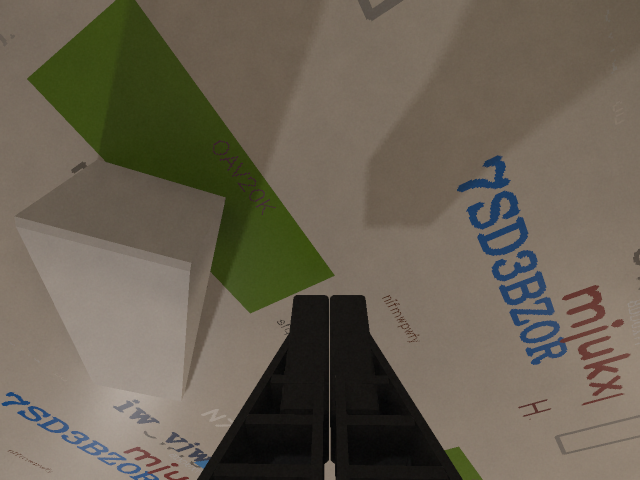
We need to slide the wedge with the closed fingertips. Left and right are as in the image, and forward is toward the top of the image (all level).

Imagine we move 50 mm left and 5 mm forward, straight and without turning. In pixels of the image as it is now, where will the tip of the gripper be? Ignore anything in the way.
(99, 299)

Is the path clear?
No.
